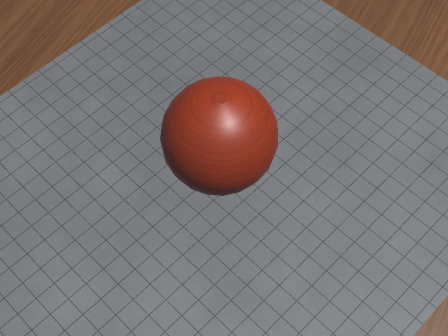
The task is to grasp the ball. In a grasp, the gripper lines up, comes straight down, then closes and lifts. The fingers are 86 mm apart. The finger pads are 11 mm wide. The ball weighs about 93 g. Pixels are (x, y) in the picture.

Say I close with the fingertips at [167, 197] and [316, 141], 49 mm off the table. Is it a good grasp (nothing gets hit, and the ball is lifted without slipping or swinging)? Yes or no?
No
